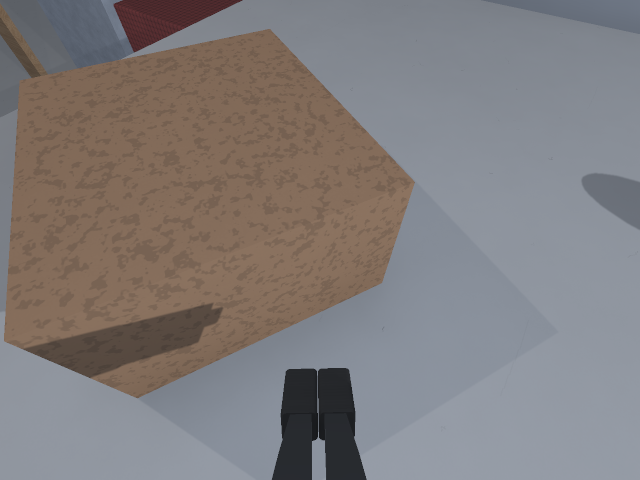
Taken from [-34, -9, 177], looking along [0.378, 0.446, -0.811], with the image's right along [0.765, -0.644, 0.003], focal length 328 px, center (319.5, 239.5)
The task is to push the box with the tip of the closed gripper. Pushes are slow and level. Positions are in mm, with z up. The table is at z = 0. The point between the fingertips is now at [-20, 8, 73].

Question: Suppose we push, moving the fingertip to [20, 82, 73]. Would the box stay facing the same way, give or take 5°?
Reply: No

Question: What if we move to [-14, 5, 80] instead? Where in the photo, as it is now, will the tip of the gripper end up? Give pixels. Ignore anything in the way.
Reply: [342, 370]

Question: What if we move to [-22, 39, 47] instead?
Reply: [266, 338]

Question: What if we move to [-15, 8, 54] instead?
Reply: [329, 384]

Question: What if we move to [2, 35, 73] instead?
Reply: [318, 279]
